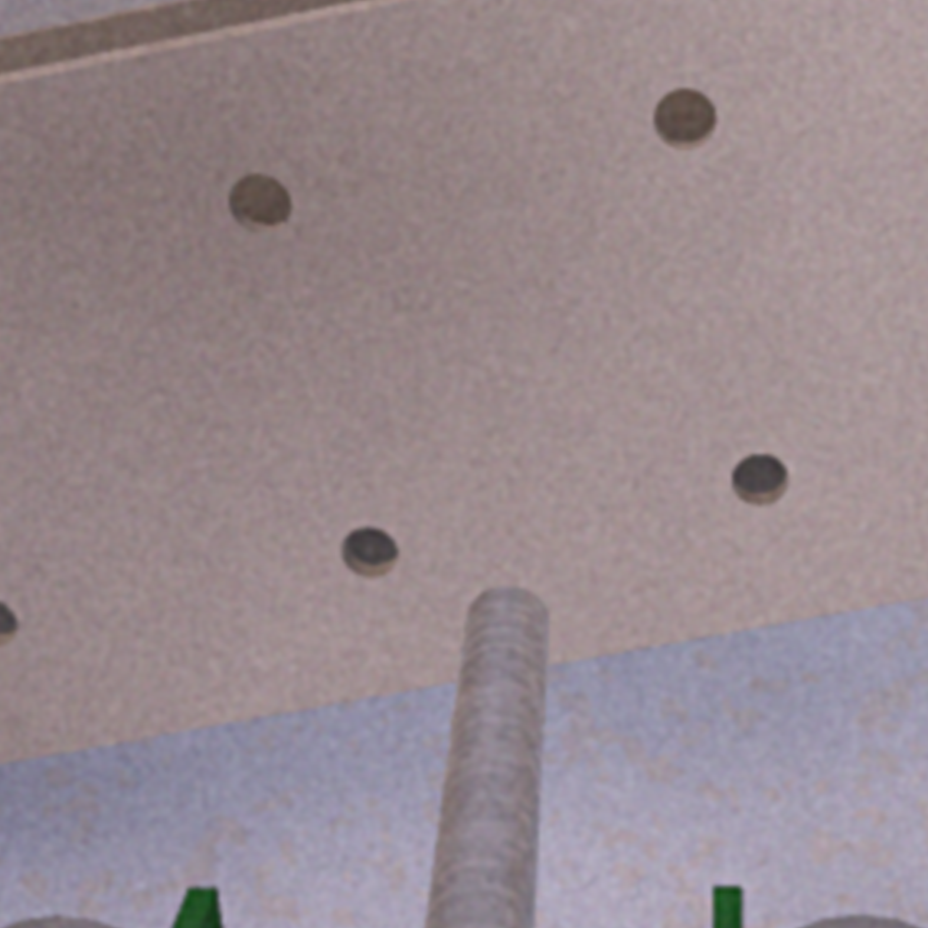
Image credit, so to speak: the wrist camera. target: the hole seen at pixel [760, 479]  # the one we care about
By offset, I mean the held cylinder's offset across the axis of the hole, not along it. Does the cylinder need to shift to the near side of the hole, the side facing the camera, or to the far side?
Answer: far

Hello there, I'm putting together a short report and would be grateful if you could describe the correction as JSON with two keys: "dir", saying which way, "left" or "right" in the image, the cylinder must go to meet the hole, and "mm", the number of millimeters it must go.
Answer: {"dir": "right", "mm": 18}

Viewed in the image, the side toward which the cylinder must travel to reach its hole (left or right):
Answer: Right

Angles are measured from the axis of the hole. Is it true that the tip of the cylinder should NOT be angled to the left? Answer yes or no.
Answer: yes

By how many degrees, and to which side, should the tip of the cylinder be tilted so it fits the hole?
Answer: 2.3° to the right

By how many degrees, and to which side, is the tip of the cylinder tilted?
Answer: 2.3° to the left
